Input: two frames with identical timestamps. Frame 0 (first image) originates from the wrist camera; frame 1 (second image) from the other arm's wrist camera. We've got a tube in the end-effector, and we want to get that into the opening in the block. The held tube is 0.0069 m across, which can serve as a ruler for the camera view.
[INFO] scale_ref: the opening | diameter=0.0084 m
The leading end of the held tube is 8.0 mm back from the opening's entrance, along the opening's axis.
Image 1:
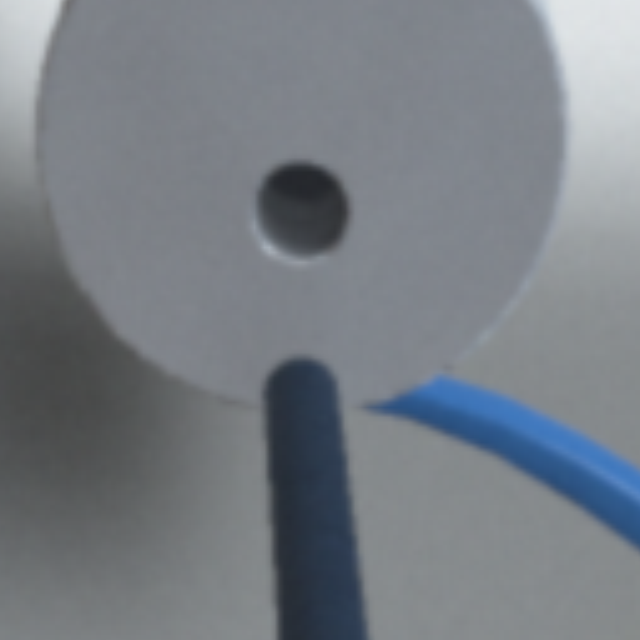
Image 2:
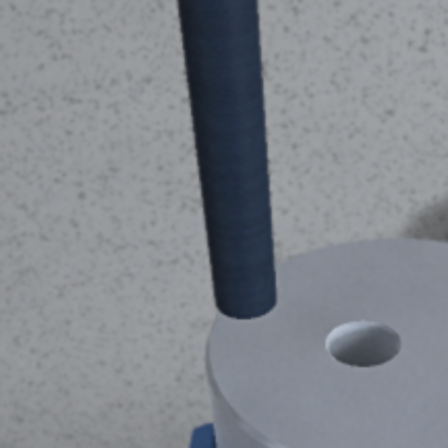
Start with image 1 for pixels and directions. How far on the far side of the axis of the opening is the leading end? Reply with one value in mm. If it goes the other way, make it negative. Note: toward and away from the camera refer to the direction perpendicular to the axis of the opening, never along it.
13.3
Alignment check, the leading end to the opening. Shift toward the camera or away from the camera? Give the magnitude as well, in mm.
toward, 13.3 mm
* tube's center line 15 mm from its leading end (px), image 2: (234, 176)
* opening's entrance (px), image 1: (301, 212)
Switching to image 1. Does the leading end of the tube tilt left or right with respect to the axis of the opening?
left
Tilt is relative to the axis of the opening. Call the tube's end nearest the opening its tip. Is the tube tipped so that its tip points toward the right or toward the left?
Its tip points toward the left.
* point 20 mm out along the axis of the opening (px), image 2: (364, 187)
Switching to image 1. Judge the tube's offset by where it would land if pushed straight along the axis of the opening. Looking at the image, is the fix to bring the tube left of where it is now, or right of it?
The fix is to bring it left.
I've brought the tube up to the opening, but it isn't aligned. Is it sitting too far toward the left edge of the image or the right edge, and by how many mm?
The right edge, 0.7 mm
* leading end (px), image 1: (300, 394)
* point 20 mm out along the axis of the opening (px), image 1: (297, 294)
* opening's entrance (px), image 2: (363, 343)
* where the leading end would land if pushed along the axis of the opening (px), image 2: (251, 357)
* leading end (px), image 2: (246, 299)
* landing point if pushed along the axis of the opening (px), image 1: (302, 360)
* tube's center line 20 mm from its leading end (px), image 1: (309, 488)
